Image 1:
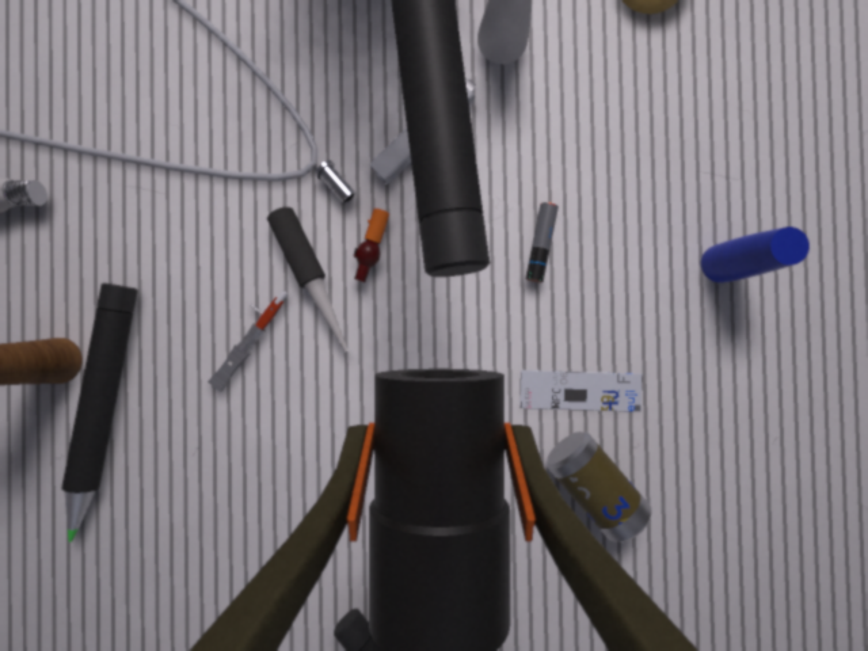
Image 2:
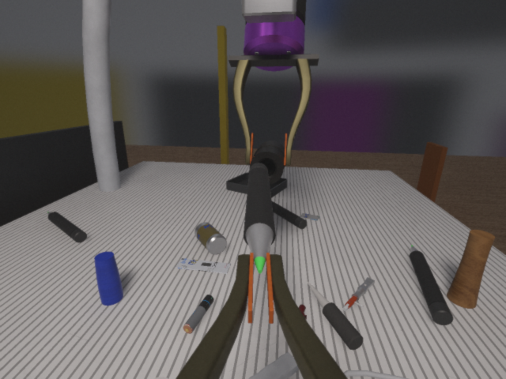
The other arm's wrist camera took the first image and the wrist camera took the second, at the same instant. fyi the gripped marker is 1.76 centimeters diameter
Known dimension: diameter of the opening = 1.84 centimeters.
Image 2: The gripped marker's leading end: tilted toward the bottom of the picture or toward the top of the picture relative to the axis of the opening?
Up
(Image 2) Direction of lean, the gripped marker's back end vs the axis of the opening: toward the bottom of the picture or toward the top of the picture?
Down
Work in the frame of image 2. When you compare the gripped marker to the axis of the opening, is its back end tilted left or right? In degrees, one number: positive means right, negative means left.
7
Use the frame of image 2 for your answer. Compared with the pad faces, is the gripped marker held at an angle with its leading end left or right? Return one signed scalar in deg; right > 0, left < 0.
0
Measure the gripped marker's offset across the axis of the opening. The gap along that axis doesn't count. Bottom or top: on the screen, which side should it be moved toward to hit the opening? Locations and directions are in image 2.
bottom
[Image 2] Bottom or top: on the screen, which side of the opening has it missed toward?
top
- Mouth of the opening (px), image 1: [439, 374]
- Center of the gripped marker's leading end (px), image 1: [457, 271]
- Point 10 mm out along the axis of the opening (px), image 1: [439, 337]
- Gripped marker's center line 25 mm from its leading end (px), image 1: [446, 180]
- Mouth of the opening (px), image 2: [266, 168]
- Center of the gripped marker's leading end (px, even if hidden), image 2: [258, 171]
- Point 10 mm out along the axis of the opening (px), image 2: [265, 170]
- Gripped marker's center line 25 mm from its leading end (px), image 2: [258, 180]
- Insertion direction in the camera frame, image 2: [0.14, -0.31, 0.94]
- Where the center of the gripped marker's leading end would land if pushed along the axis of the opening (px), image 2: [261, 164]
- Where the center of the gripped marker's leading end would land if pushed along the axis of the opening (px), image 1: [457, 375]
